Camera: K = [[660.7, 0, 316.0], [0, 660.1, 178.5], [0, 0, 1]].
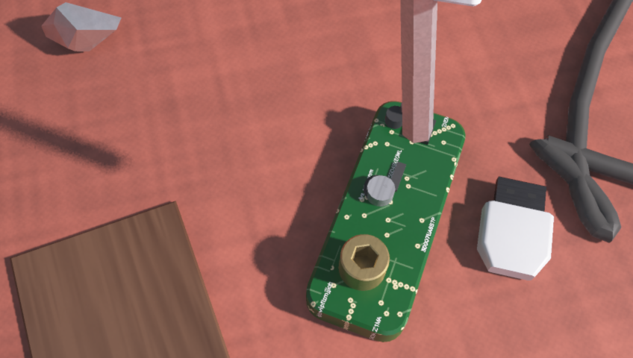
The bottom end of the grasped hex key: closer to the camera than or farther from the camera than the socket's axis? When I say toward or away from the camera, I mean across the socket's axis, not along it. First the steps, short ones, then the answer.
Leading end at (417, 133), socket at (365, 256)
Gap along the axis ≈ 39.4 mm
Pushed straight in, it lands at (393, 210)
Its miss has a component of 52.5 px farther from the camera
Scale that way ≈ 3.57 px/mm
Offset = 52.5 / 3.57 = 14.7 mm
Answer: farther

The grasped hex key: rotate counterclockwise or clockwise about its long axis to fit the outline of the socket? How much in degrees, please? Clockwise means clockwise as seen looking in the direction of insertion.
counterclockwise, 1°

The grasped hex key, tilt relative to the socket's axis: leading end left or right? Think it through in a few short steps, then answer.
Leading end at (417, 133)
30 mm back along its center line: (418, 18)
If it were straight, that would be at (446, 41)
The difference has a component of 33.0 px left
At about 5.89 px/mm, that's 33.0 / 5.89 = 5.6 mm
Its rear end leans asin(5.6 / 30) = 11° that way, so its leading end points right
Answer: right

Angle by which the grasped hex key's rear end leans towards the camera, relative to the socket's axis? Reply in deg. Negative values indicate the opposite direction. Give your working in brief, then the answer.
If it were straight, the grasped hex key would be seen about 32° from end-on
It's seen about 41° from end-on
Its rear end leans 41 - 32 = 9° farther from the camera, so its leading end points closer to the camera
Answer: -9

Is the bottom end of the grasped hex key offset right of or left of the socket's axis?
right

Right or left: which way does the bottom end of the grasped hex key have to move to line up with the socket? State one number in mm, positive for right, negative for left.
-3.6
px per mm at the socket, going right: 4.0
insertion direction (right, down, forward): [-0.03, 0.45, 0.89]
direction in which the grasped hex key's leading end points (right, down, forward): [0.11, 0.61, 0.79]
